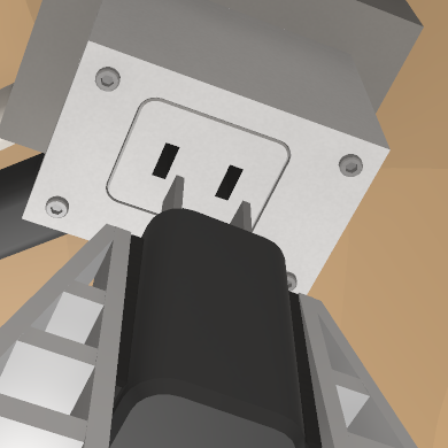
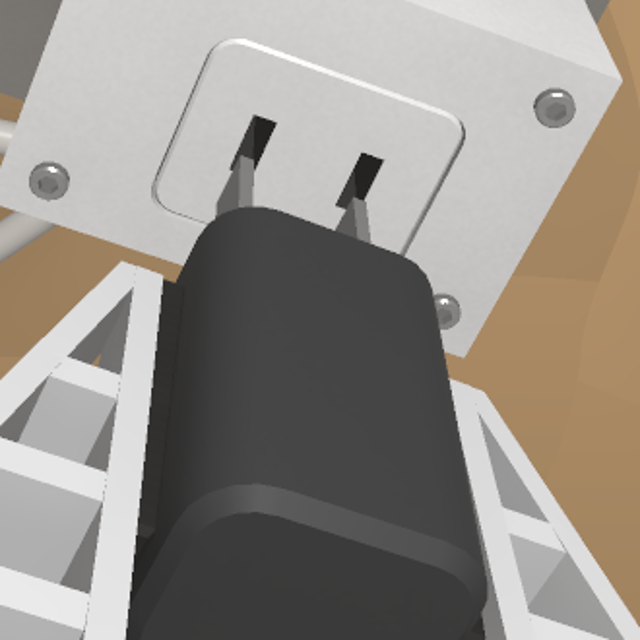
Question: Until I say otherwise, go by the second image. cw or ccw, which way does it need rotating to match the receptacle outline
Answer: ccw
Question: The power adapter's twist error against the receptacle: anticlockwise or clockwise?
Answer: The twist error is clockwise.
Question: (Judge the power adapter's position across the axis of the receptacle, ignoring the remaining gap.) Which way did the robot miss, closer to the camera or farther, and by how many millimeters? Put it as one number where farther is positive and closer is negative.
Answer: -1 mm
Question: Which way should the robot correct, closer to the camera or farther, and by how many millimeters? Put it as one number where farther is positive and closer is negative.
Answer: +1 mm
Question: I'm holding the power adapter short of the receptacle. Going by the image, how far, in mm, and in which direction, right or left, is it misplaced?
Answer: 2 mm, left
